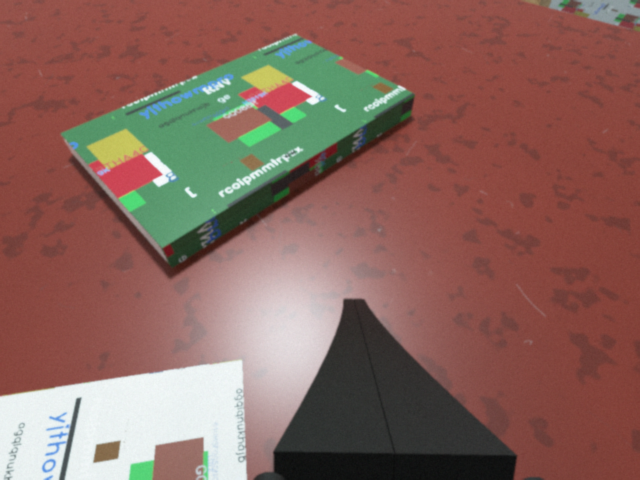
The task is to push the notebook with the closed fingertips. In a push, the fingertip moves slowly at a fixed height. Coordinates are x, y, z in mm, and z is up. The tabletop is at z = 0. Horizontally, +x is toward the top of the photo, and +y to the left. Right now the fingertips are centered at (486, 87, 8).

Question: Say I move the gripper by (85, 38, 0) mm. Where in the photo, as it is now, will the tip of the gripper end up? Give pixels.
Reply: (266, 152)

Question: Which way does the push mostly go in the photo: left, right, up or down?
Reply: up

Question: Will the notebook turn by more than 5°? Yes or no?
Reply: No
